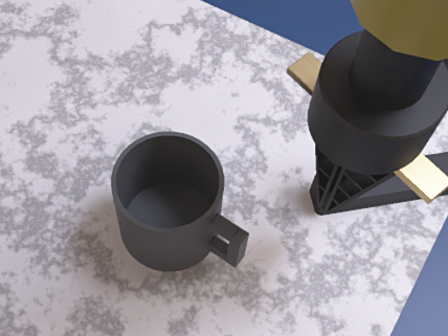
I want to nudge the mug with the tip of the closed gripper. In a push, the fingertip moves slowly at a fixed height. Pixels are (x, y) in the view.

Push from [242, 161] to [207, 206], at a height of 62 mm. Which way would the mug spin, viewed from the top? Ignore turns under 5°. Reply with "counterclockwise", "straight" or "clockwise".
clockwise
